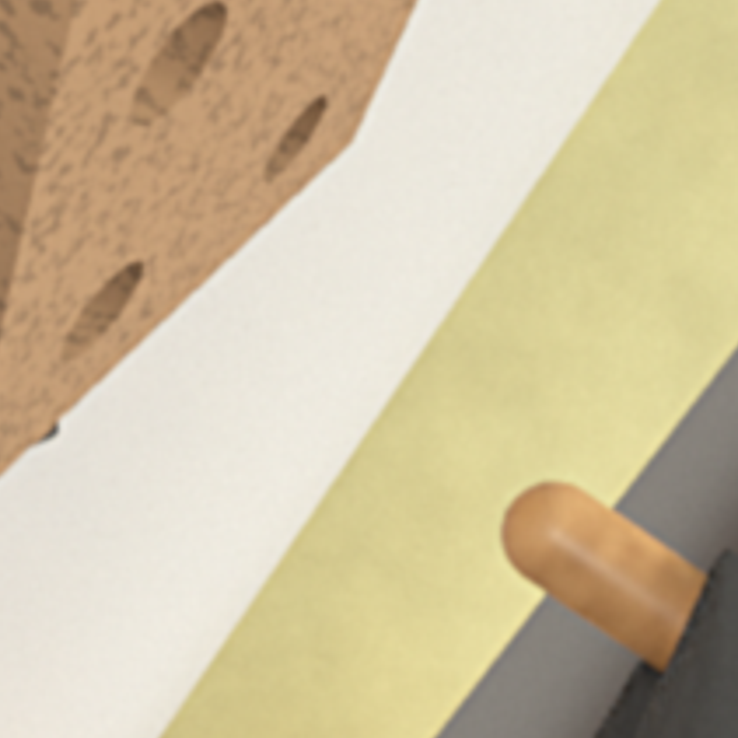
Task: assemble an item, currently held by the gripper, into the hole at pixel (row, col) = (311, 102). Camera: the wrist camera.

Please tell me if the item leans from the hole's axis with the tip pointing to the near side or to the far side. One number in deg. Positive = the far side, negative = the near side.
0
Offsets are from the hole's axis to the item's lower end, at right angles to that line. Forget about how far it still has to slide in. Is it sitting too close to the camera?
No
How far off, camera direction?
10 mm too far from the camera.
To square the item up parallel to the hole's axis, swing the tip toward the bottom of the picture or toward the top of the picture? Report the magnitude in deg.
0 deg
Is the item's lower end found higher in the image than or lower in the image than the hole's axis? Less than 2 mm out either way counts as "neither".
Higher
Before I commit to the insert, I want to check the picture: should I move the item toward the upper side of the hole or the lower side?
Move it toward the lower side in the picture.
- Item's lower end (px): (510, 503)
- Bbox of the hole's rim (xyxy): [60, 260, 143, 361]
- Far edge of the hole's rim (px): (116, 318)
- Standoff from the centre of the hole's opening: 4.0 cm
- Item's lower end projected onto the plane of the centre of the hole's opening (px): (169, 269)
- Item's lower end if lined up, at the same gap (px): (475, 562)
